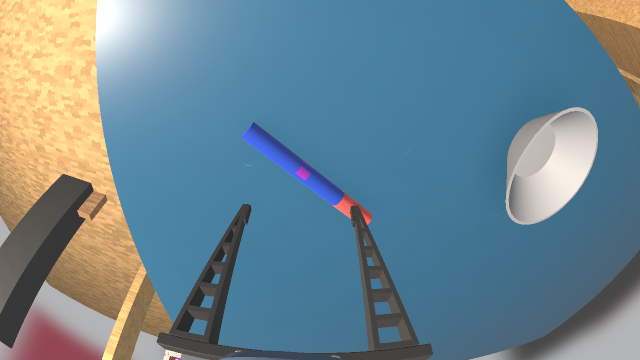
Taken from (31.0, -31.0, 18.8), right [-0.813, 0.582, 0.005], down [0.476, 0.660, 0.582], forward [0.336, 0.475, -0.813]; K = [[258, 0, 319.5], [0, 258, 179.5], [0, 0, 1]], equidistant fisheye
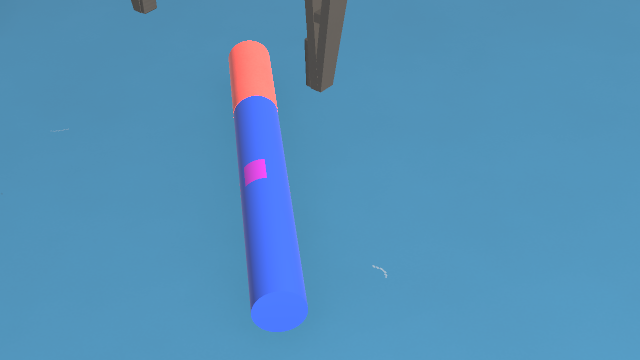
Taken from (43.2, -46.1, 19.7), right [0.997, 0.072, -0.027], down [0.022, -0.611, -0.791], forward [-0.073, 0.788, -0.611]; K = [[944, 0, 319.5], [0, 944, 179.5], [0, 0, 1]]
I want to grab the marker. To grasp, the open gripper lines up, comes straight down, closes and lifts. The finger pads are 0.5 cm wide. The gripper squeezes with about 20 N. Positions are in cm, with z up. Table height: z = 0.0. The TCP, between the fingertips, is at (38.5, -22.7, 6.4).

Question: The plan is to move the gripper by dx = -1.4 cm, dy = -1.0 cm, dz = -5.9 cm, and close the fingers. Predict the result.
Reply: A finger hits the marker on the way in.

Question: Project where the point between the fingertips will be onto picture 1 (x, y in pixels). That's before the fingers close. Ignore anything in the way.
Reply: (310, 143)

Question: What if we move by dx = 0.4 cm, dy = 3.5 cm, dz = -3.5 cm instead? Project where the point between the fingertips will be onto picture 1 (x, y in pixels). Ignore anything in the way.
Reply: (325, 207)

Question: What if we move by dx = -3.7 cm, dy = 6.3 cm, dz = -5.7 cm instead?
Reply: (378, 189)

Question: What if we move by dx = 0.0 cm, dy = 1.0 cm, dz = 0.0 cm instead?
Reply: (308, 216)

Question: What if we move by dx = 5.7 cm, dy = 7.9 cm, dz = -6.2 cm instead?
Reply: (307, 237)
